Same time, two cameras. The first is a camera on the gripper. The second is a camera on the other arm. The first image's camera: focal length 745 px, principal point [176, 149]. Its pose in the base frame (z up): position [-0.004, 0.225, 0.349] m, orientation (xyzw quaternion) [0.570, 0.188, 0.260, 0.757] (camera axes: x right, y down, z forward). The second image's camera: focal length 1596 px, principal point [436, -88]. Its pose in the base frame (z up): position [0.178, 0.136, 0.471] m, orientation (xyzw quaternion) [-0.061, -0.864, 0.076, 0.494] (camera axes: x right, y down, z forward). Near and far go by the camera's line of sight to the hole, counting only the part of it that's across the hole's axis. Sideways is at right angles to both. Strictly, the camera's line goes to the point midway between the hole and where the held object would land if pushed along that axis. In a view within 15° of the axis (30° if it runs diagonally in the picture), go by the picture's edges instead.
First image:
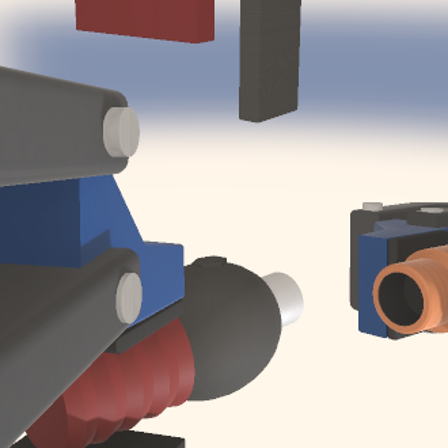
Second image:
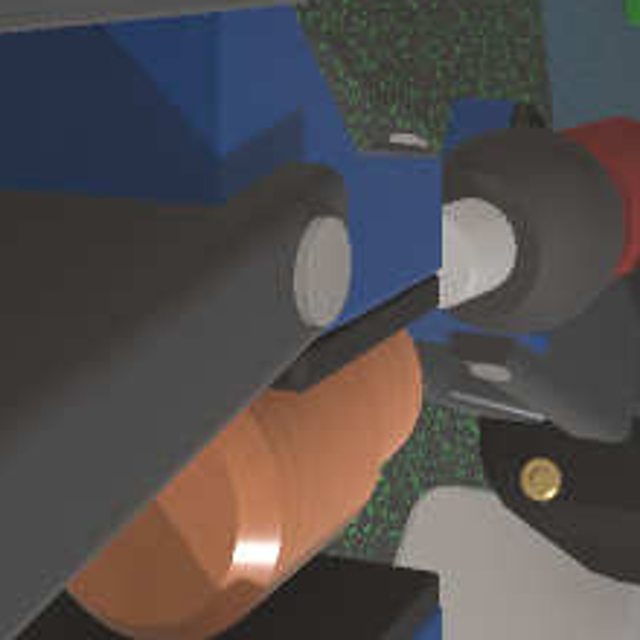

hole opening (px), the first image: [400, 299]
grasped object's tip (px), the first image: [284, 296]
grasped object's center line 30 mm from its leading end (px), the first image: [119, 364]
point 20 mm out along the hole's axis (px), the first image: [321, 318]
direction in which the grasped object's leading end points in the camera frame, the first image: [0.77, -0.16, 0.62]
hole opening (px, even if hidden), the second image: [338, 375]
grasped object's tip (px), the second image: [431, 260]
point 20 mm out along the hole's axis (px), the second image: [450, 303]
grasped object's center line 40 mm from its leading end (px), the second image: [622, 190]
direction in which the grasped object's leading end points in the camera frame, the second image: [-0.48, -0.01, -0.88]
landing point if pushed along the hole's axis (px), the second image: [281, 344]
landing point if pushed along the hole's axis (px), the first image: [392, 273]
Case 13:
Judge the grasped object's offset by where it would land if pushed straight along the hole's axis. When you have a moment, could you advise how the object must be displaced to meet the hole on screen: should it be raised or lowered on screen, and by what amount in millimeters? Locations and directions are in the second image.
Lowered, 3.5 mm
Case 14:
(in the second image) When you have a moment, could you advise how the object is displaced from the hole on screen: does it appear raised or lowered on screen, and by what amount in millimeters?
Raised, 3.5 mm
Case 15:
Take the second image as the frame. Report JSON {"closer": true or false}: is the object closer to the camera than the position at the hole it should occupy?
{"closer": false}
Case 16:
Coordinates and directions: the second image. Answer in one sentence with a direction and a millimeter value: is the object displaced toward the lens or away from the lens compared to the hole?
It is displaced 2.6 mm away from the lens.
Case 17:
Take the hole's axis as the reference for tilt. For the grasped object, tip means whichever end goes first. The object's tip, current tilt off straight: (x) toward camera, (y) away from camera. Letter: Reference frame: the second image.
y
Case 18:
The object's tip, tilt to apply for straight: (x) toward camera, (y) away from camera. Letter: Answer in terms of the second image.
x
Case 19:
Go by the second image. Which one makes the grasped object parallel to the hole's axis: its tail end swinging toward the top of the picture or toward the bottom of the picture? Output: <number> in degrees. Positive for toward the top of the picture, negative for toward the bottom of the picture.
+5
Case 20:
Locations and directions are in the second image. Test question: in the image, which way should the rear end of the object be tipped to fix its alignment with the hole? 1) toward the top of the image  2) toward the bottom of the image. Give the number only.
1
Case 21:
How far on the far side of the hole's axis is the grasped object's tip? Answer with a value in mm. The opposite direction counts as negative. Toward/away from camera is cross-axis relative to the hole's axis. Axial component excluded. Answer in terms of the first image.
+0.1
